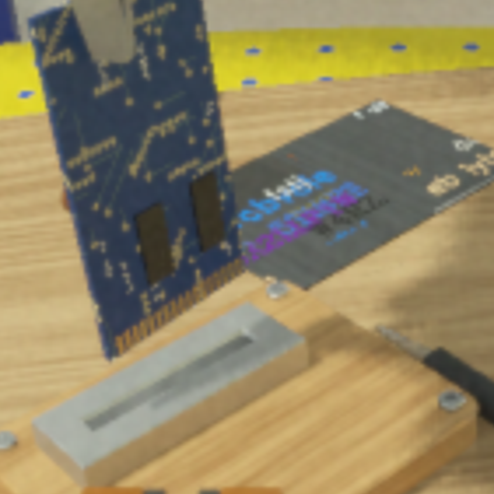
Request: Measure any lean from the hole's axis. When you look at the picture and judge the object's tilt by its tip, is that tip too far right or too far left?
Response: The tip is too far right.
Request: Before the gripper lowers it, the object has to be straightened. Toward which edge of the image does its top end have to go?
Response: Right
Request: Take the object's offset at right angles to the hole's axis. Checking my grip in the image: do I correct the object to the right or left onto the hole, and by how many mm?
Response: Left, 2.8 mm
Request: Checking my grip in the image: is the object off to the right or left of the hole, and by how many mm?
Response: Right, 2.8 mm
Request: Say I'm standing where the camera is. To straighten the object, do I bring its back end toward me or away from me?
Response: Toward
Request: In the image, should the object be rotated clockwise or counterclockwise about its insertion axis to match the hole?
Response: clockwise
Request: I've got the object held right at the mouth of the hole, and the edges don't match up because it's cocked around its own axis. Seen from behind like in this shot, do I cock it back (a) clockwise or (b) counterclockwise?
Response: a
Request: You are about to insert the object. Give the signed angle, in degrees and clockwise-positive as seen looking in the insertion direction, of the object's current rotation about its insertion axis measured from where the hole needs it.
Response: -9°
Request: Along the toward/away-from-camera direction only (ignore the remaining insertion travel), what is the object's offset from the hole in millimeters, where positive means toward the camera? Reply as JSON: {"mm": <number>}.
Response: {"mm": -2.9}
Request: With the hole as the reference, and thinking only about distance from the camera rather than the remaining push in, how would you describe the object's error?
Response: Further from the camera than the target
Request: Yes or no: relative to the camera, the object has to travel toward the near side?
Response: Yes
